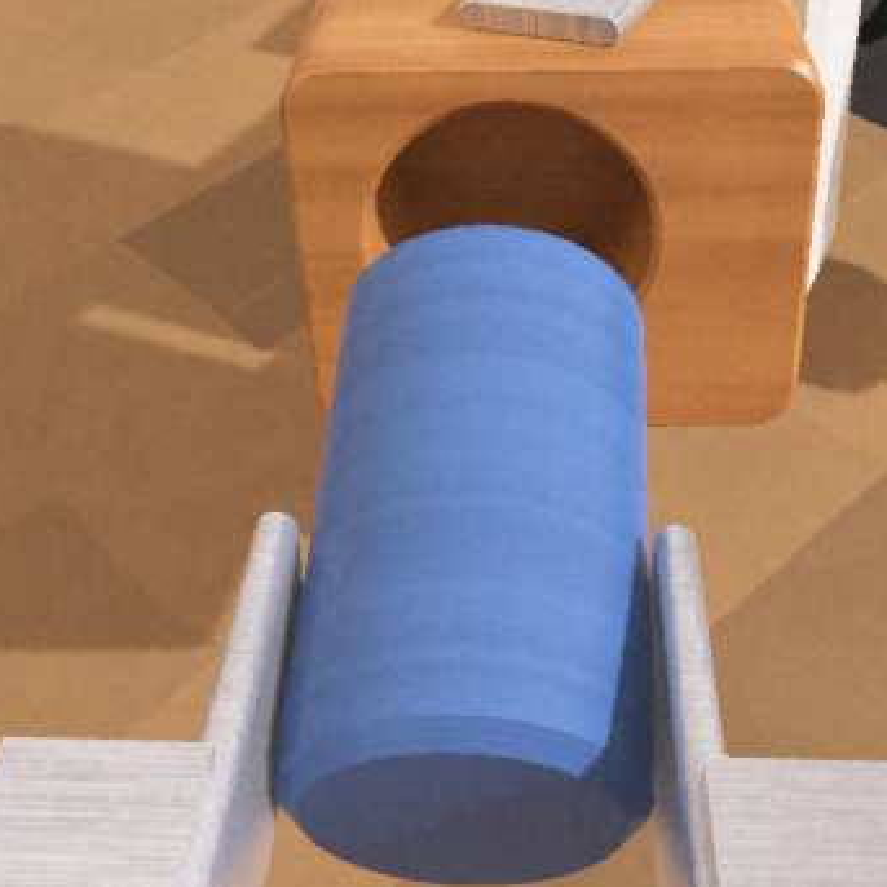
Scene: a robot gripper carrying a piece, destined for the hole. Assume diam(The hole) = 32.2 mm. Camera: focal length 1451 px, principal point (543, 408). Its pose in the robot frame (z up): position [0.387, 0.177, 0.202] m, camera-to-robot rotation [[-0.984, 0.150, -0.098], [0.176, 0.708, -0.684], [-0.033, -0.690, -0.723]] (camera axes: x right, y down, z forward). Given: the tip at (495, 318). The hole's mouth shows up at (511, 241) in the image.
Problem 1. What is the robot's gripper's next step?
Swing the piece's back end 16 deg toward the viewer, pivoting on its tip. Move the piece 0.12 cm to the right and 0.20 cm away from the viewer. Then slide it straight in.
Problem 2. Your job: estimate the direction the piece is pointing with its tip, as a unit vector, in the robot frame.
[-0.21, -0.97, 0.09]
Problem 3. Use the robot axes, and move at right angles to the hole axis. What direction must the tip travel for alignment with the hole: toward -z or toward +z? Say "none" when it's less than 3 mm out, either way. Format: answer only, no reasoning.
none
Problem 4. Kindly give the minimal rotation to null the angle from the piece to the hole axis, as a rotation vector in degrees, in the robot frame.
[16, -3, 2]
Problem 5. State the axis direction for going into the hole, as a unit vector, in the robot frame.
[-0.17, -0.97, -0.19]
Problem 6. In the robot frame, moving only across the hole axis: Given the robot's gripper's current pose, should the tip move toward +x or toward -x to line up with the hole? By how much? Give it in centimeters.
-x, 0.10 cm
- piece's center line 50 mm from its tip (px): (464, 785)
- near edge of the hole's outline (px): (519, 109)
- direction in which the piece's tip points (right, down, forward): [0.03, -0.78, 0.62]
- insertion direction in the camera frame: [0.01, -0.58, 0.82]
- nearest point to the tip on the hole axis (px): (506, 336)
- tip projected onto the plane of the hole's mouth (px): (501, 225)
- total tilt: 16 deg
